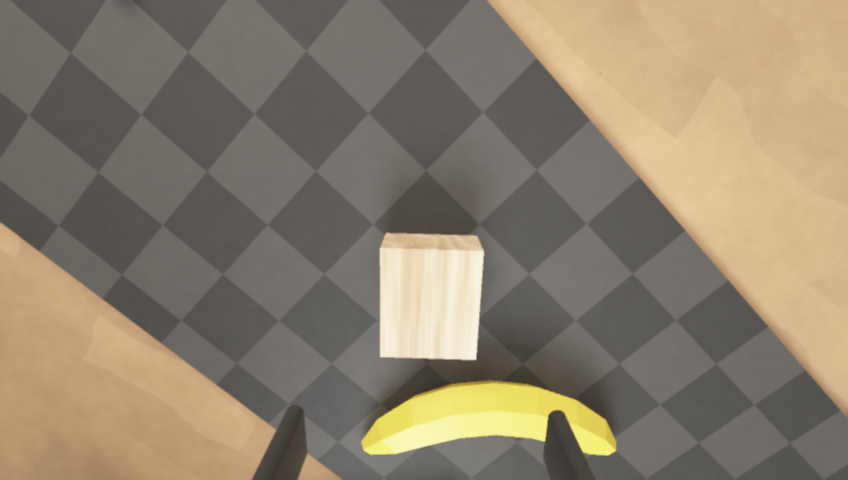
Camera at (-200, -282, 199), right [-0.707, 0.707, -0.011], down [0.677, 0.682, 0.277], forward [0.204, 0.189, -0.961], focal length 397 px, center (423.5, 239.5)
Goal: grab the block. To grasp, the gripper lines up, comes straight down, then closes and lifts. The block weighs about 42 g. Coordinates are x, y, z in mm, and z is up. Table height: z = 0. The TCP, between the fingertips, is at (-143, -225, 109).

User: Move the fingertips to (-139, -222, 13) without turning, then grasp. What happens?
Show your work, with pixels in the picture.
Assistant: Open fingertips: (362, 299) and (489, 301)
Their height above the table: 13 mm
Way in: clear.
The fingers overlap it by 13 mm from their tips.
Width at the pads: 47 mm
Once gripped, the pads press on it head-on.
Weight: about 42 g
Center of mass: (429, 294), 3 mm horizontally from the middle of where it's gripped
The pads can hold that.
Answer: It's held firmly, and lifts cleanly.
